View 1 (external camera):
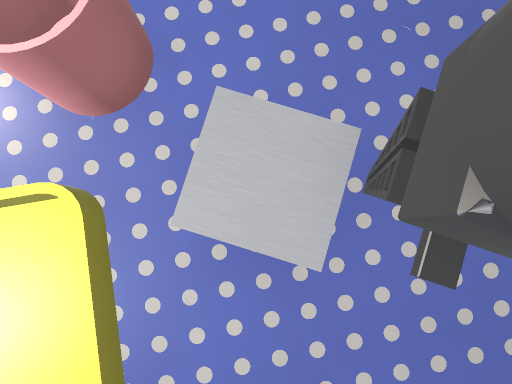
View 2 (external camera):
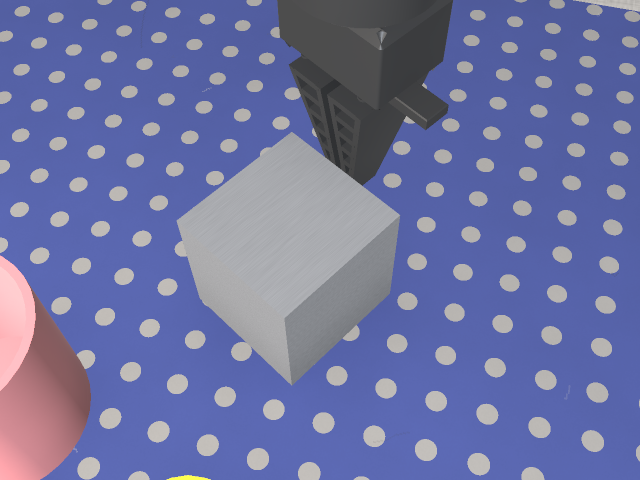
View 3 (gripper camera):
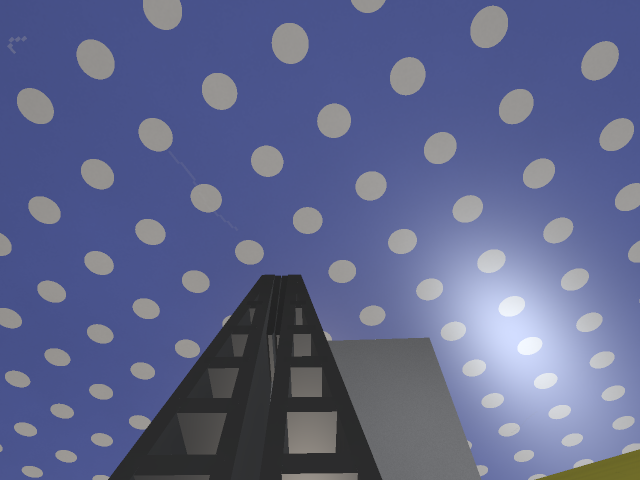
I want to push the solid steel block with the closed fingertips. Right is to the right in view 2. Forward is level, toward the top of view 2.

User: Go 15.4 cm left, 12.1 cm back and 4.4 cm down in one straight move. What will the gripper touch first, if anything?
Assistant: The solid steel block
